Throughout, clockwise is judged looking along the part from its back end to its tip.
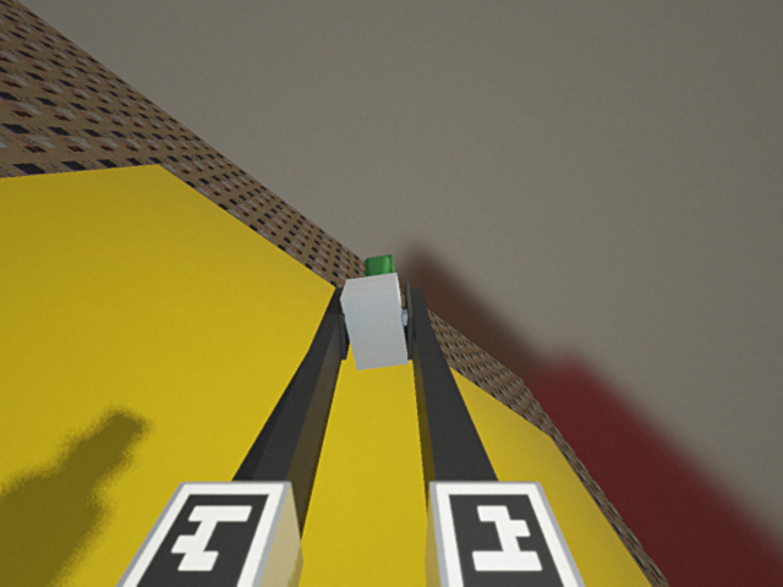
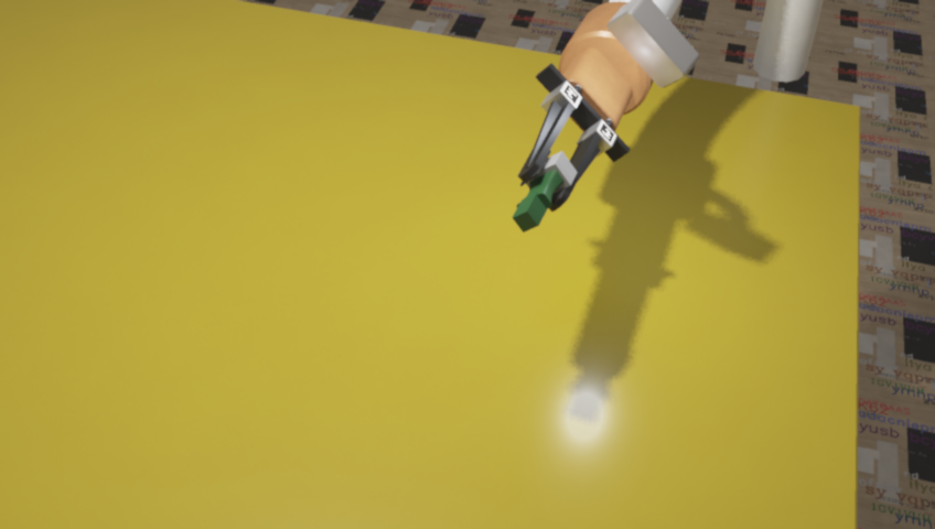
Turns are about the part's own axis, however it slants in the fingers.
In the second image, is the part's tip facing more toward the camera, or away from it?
Toward
